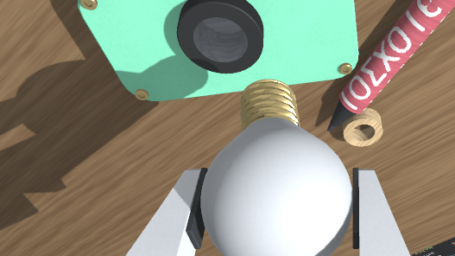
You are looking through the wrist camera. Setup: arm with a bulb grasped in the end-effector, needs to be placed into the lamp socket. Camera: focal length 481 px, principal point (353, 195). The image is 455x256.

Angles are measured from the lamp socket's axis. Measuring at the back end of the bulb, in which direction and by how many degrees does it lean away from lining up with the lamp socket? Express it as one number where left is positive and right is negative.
-5°

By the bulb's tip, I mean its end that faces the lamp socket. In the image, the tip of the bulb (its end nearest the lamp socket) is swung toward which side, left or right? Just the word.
left

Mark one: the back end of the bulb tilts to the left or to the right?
right

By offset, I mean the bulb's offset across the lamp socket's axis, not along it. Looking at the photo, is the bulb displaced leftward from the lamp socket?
No

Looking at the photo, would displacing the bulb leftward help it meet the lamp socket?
Yes

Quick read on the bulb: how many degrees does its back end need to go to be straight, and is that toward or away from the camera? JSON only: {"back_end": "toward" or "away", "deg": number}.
{"back_end": "away", "deg": 2}

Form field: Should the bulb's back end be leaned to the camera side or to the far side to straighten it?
The back end should be leaned 2° to the far side.

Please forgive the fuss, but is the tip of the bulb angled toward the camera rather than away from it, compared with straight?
No
